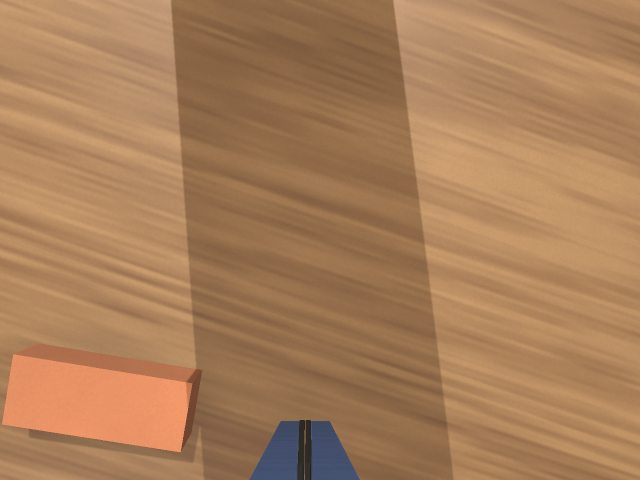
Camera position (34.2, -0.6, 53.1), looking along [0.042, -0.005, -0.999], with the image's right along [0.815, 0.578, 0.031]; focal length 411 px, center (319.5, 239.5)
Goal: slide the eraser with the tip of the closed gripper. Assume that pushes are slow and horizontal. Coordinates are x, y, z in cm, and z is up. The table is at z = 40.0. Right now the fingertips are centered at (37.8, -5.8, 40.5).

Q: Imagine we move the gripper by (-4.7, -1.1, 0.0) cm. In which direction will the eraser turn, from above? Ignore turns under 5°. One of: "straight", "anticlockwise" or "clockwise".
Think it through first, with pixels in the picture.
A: The push goes from (305, 432) to (158, 377).
In the picture, it goes mostly left.
The center of mass is at (107, 395).
The push's line passes above the center of mass.
Pushing left, above the center of mass, turns it counterclockwise.
Answer: anticlockwise

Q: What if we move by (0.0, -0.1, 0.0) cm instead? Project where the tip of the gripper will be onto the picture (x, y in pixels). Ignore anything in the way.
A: (302, 436)

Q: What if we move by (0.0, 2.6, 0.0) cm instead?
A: (354, 363)
